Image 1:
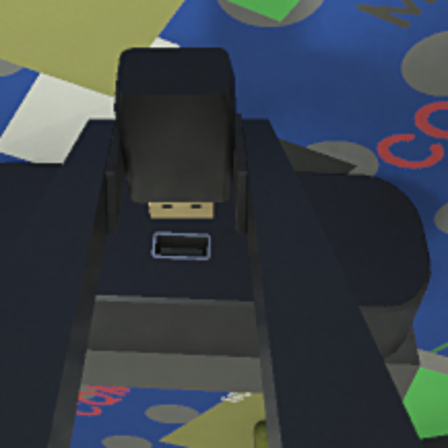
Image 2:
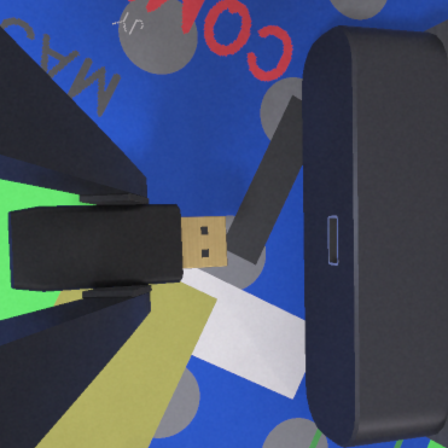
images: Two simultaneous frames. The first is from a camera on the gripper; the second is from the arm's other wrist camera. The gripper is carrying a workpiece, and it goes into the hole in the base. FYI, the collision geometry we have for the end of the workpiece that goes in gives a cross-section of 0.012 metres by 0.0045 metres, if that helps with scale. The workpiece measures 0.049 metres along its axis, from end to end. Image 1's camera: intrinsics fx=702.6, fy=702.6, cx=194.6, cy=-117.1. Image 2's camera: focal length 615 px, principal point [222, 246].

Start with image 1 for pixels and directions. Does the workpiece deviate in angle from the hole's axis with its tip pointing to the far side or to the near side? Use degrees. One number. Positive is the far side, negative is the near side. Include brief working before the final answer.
If it were straight, the workpiece would be seen about 29° from end-on
It's seen about 21° from end-on
Its rear end leans 29 - 21 = 8° to the near side, so its tip points to the far side
Answer: +8
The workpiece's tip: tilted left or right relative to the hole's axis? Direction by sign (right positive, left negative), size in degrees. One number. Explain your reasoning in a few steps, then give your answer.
Tip at [182, 206]
30 mm back along its center line: [177, 132]
If it were straight, that would be at [180, 111]
The difference has a component of 3.1 px left
At about 6.08 px/mm, that's 3.1 / 6.08 = 0.5 mm
Its rear end leans asin(0.5 / 30) = 1° that way, so its tip points right
Answer: +1
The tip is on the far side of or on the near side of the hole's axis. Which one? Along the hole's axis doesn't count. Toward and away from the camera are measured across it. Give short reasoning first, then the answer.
Image 1: tip at [182, 206], hole at [181, 245]
Image 2: tip at [223, 241], hole at [333, 240]
Let g be the gap along the axis, d the offset away from image 1's camera, and s the offset to the right in image 1
s ≈ 0.3 mm
In image 1 it looks 6.7 mm out along the axis: 0.44 g + 0.9 d = 6.7
In image 2 it looks 26.1 mm out along the axis: 0.89 g + 0.45 d + 0.02 s = 26.1
Solving: g = 33.9 mm, d = -9.2 mm
Answer: near side
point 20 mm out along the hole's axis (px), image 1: [180, 200]
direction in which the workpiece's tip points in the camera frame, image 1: [0.01, 0.72, 0.69]
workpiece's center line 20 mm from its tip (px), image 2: [143, 244]
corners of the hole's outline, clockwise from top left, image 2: [328, 218], [336, 217], [337, 263], [329, 262]
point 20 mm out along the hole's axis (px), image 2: [263, 242]
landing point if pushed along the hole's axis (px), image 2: [349, 237]
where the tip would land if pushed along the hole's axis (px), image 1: [184, 286]
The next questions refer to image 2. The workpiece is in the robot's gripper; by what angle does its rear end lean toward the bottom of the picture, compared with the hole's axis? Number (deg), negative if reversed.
+1
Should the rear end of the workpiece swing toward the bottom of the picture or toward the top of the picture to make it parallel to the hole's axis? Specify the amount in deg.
up, 1 deg
